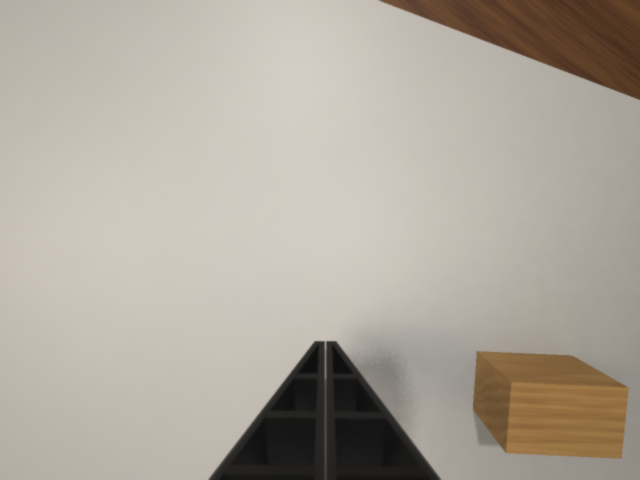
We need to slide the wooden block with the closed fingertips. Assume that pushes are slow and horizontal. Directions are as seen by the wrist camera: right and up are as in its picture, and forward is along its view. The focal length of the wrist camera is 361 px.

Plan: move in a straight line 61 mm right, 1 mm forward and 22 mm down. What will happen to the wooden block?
It slides, and turns counterclockwise by about 20° (seen from above).
